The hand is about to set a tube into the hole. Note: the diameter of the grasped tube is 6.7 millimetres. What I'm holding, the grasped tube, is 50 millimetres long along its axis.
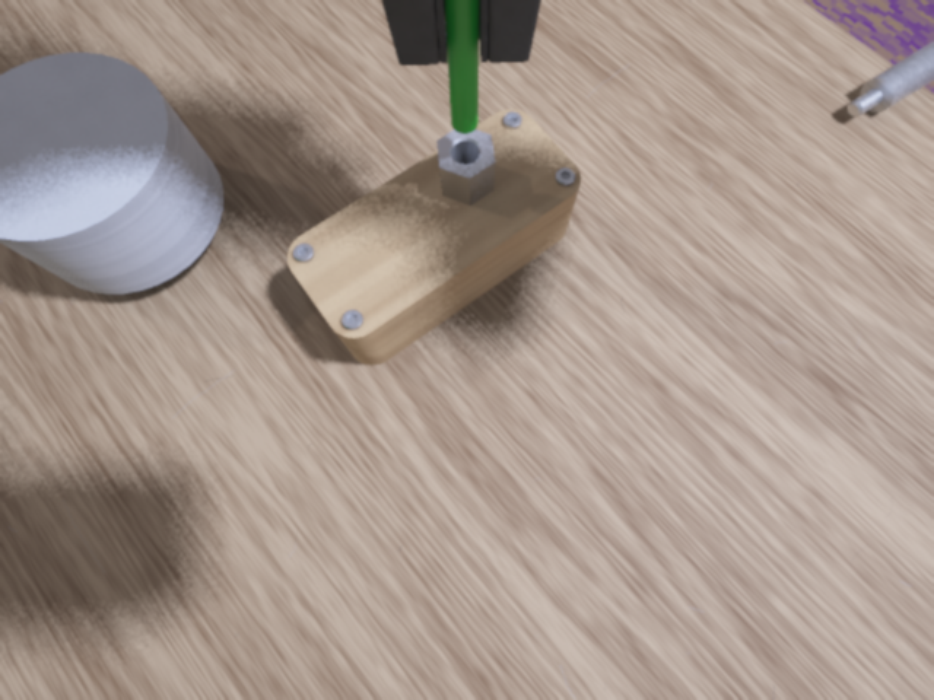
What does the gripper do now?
It's lined up and straight, so push it straight in.
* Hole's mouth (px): [465, 151]
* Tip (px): [464, 122]
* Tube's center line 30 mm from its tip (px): [462, 16]
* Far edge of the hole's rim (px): [465, 139]
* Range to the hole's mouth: 15.5 cm
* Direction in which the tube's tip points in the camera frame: [-0.01, 0.30, 0.95]
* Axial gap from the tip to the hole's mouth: 11.0 mm
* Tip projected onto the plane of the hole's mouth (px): [465, 151]
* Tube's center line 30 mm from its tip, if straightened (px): [460, 16]
